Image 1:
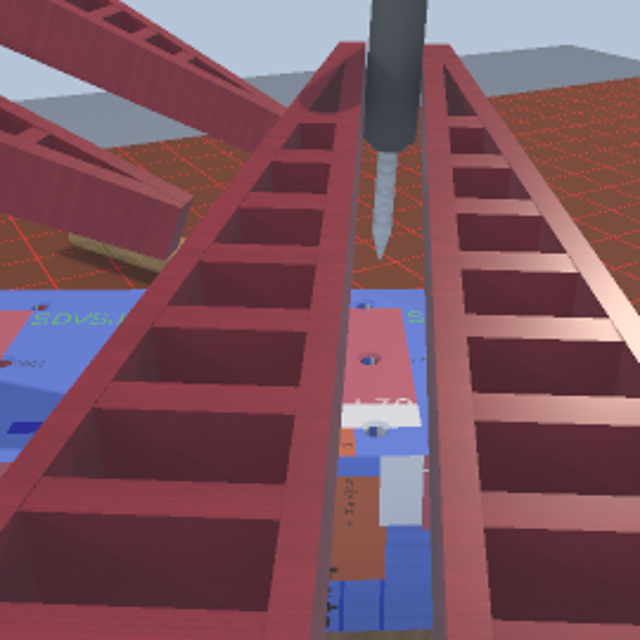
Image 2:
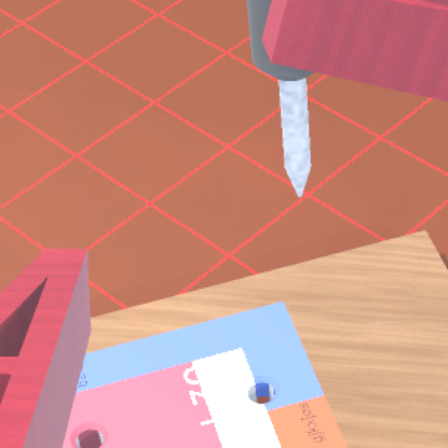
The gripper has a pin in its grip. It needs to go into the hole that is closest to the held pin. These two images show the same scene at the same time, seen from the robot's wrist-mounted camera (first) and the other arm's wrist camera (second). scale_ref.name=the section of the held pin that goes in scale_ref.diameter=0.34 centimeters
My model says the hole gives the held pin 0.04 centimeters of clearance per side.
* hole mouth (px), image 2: (261, 389)
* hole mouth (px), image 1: (375, 428)
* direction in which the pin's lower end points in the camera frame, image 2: [0.07, 0.71, 0.70]
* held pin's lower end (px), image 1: (379, 258)
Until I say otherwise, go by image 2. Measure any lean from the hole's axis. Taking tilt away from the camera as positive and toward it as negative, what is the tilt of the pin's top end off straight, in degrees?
+3°
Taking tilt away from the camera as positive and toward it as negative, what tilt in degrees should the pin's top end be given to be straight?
-3°
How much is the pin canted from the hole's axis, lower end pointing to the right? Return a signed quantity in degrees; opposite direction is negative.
1
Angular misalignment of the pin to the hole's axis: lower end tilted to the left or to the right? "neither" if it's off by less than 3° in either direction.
neither
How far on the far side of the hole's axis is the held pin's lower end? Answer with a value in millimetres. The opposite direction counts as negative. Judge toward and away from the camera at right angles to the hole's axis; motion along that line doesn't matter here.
1.3
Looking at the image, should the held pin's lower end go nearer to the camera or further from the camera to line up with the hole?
nearer
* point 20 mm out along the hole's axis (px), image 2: (253, 302)
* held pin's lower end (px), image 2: (299, 195)
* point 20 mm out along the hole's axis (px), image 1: (378, 335)
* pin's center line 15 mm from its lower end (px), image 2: (294, 105)
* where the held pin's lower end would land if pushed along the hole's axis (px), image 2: (309, 379)
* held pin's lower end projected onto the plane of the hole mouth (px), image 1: (374, 452)
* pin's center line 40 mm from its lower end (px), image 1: (396, 39)
